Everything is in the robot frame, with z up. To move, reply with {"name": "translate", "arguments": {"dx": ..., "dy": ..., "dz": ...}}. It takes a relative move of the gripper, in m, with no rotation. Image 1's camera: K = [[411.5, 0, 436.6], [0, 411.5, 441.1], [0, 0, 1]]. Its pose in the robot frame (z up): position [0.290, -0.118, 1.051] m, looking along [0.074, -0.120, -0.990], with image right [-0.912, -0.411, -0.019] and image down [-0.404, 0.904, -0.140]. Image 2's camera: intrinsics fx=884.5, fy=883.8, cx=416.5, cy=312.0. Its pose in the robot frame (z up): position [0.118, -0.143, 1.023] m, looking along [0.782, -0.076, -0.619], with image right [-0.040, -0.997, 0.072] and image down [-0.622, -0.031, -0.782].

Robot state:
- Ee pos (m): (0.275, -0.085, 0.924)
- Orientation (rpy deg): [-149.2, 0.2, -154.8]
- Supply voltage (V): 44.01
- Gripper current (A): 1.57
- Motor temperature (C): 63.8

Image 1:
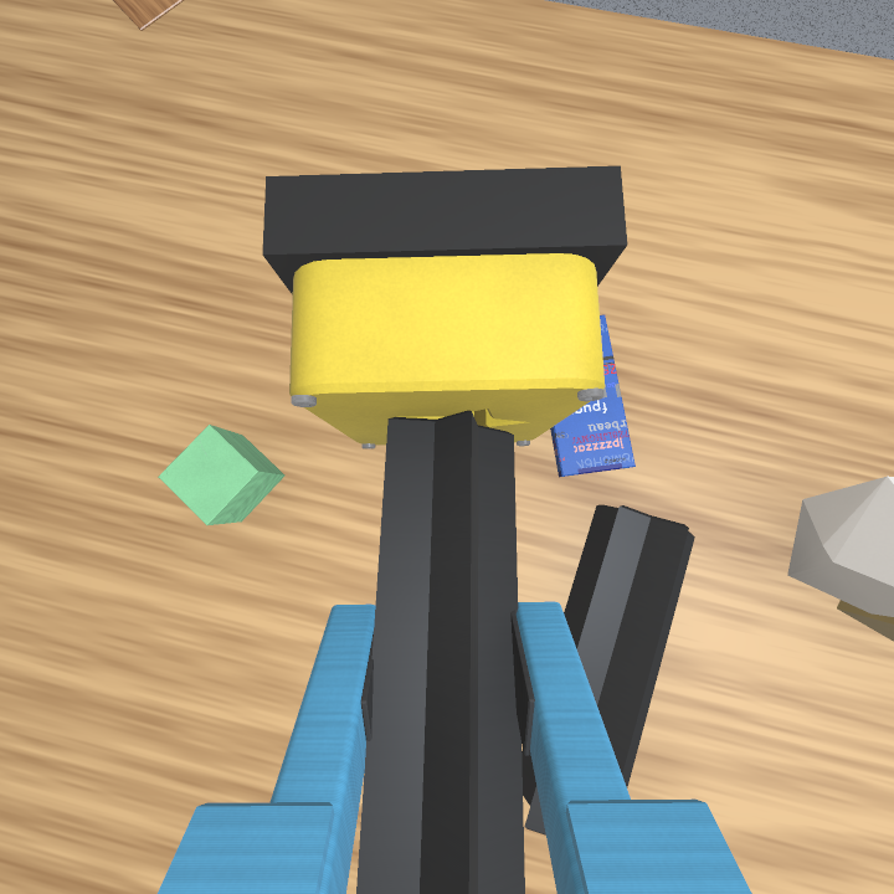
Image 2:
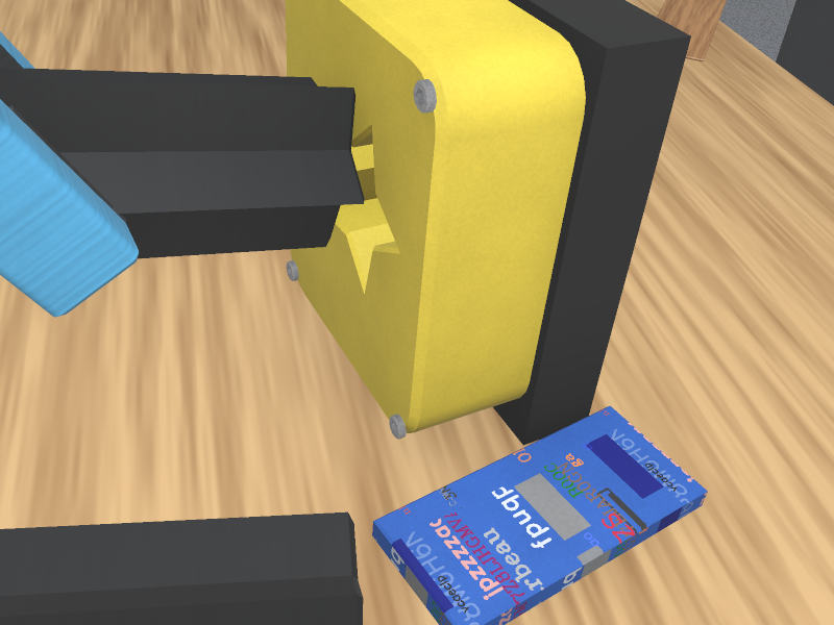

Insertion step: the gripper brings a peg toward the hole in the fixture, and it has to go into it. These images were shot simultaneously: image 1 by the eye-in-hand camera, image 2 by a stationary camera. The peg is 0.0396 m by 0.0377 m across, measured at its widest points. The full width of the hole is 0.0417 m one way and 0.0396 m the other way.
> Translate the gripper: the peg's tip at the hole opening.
{"name": "translate", "arguments": {"dx": -0.002, "dy": -0.005, "dz": -0.009}}
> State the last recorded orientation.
[-149.2, 0.2, -154.8]
